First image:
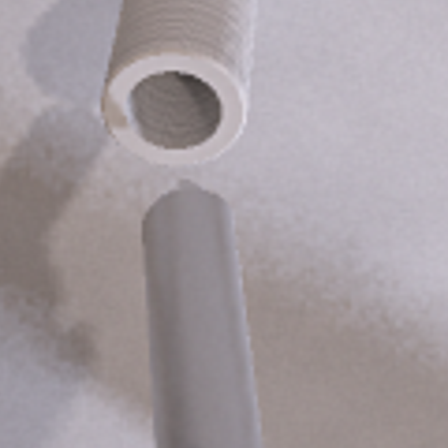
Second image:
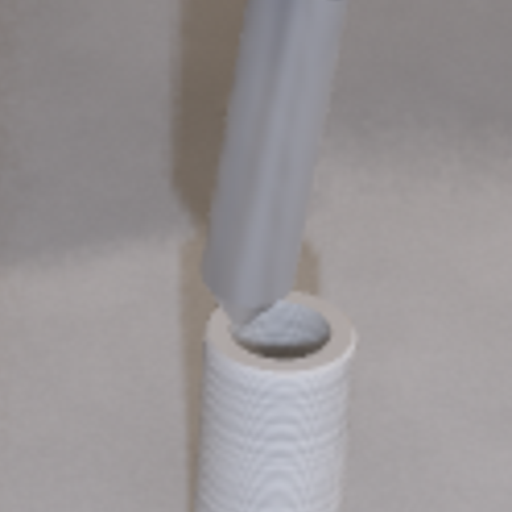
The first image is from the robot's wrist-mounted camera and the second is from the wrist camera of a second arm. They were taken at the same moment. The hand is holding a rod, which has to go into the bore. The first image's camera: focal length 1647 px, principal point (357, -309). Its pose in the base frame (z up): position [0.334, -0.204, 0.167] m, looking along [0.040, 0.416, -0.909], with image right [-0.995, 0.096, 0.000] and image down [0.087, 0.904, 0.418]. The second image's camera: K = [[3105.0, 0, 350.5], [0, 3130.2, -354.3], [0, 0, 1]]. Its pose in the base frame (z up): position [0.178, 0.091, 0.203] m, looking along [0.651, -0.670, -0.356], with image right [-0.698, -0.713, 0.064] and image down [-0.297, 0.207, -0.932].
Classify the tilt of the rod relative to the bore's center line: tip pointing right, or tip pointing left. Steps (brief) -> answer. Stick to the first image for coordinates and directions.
Tip at (184, 186)
20 mm back along its center line: (198, 336)
If it were straight, that would be at (163, 337)
The difference has a component of 34.3 px right
At about 10.9 px/mm, that's 34.3 / 10.9 = 3.1 mm
Its rear end leans asin(3.1 / 20) = 9° that way, so its tip points left
Answer: left
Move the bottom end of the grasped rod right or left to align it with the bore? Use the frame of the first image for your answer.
left
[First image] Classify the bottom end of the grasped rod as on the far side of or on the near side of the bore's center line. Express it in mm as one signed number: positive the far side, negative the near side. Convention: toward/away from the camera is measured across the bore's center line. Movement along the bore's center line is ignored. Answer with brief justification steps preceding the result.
The first image: tip at (184, 186), bore at (173, 110)
The second image: tip at (239, 319), bore at (280, 330)
Let g be the gap along the axis, d the offset away from the first image's camera, and s the offset to the right in the first image
s ≈ 2.2 mm
In the first image it looks 7.3 mm out along the axis: 0.63 g + 0.77 d - 0.01 s = 7.3
In the second image it looks 0.8 mm out along the axis: 0.84 g - 0.28 d - 0.47 s = 0.8
Solving: g = 4.2 mm, d = 6.1 mm
Answer: 6.1
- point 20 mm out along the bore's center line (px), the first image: (151, 251)
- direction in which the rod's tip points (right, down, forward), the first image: [-0.16, -0.42, 0.89]
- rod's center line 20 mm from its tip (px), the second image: (269, 153)
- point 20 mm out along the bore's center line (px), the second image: (292, 151)
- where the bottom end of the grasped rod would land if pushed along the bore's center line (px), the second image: (236, 356)
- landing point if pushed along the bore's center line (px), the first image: (188, 159)
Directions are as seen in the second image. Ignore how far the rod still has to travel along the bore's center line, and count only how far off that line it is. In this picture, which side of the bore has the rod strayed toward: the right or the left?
It has strayed toward the left.
